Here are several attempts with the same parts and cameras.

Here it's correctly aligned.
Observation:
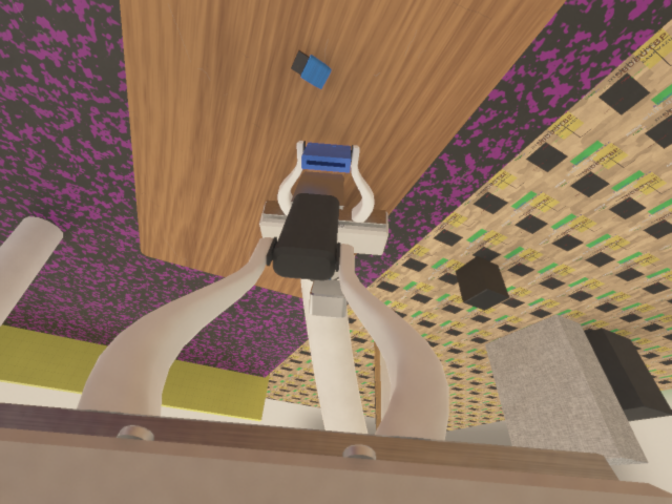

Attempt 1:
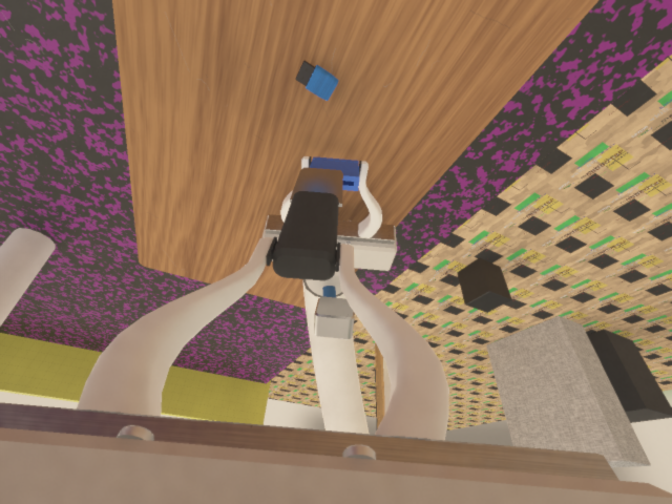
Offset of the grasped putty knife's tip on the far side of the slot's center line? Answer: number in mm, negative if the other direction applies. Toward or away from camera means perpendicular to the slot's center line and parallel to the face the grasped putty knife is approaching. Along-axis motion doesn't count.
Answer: -7.9

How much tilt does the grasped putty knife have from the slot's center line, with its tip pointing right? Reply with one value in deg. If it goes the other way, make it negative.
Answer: -1

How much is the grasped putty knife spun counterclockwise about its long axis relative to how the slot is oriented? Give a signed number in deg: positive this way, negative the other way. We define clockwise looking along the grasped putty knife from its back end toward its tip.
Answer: 0

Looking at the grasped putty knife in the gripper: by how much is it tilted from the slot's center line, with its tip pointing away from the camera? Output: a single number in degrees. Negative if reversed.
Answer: -1

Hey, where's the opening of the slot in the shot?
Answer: x=333, y=182

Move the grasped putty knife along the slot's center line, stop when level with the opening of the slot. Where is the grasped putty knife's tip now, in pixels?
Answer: x=322, y=168

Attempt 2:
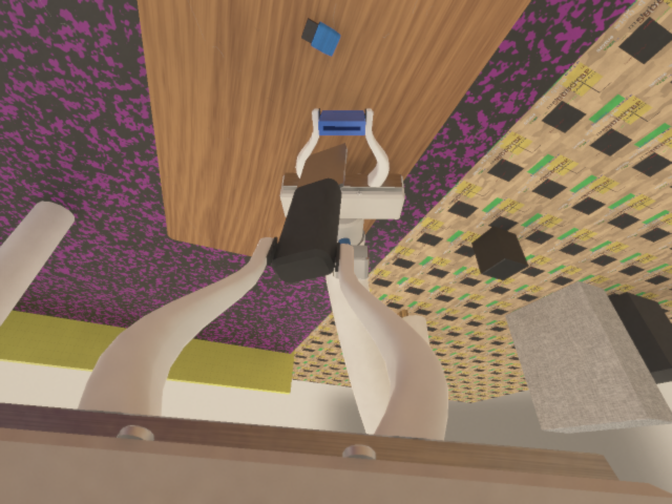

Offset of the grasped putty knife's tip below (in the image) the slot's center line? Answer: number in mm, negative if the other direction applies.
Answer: 1.5

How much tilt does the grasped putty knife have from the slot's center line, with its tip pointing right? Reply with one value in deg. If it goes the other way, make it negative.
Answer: 2

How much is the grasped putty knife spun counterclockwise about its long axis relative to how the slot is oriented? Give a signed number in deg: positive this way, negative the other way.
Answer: 20

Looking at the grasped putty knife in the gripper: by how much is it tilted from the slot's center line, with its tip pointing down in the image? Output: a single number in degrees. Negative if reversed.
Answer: -6

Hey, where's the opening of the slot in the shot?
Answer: x=341, y=128

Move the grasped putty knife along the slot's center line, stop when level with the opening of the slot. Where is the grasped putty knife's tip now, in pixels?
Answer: x=330, y=130

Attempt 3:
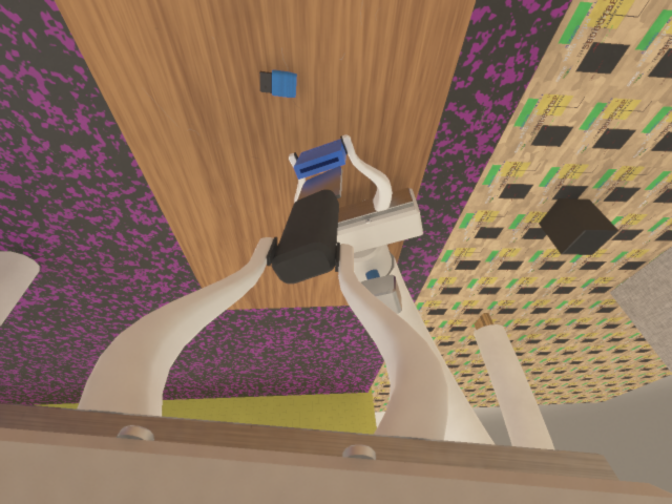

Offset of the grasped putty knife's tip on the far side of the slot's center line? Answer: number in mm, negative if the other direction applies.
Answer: 0.5

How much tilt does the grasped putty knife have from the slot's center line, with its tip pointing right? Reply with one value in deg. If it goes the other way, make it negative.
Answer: -1

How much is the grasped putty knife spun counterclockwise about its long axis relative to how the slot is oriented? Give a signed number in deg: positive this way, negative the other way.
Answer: 5

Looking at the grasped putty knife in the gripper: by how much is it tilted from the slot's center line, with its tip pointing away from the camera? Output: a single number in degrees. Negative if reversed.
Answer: 0

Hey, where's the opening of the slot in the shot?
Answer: x=319, y=165

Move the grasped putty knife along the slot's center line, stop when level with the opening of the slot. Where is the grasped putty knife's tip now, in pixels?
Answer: x=324, y=168
